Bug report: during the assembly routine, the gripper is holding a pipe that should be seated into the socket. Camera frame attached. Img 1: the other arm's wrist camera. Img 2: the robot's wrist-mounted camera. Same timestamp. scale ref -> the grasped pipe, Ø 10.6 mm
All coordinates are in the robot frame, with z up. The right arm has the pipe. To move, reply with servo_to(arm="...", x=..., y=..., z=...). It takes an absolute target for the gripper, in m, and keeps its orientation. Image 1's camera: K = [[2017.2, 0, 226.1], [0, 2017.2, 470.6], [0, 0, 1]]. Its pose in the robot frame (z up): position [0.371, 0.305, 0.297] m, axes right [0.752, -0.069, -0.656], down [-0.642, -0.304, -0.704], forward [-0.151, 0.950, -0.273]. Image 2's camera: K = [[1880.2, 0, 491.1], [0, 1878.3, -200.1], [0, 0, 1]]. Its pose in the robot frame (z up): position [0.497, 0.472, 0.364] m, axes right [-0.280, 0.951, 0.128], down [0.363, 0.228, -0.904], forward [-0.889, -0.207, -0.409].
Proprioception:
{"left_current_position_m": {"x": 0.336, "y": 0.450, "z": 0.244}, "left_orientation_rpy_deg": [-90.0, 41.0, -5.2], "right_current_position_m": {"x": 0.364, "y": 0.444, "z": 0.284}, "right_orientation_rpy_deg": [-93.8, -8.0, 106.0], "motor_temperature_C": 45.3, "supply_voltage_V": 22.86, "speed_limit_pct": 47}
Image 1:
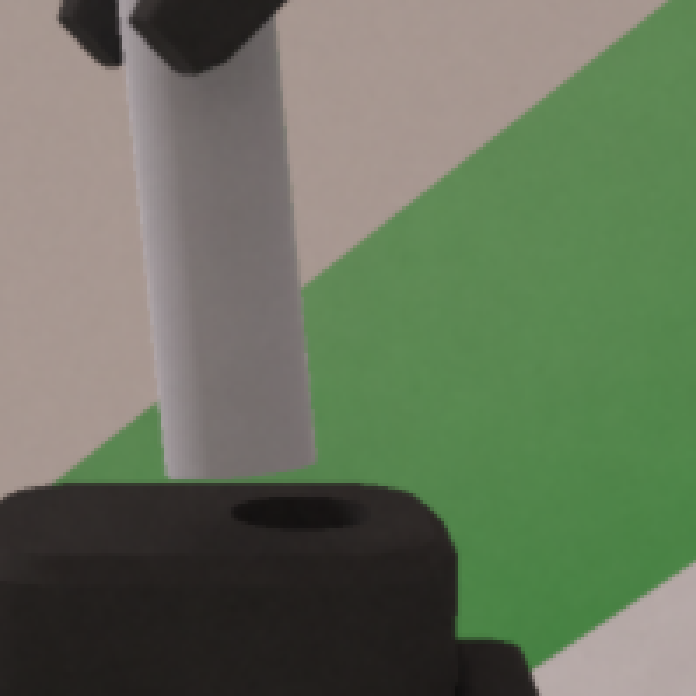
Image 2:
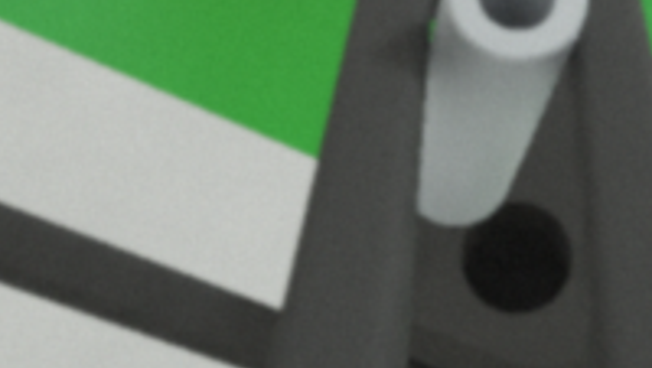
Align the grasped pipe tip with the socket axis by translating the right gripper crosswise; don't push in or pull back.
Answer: servo_to(arm="right", x=0.367, y=0.452, z=0.280)

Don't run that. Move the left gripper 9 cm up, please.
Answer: servo_to(arm="left", x=0.336, y=0.450, z=0.334)
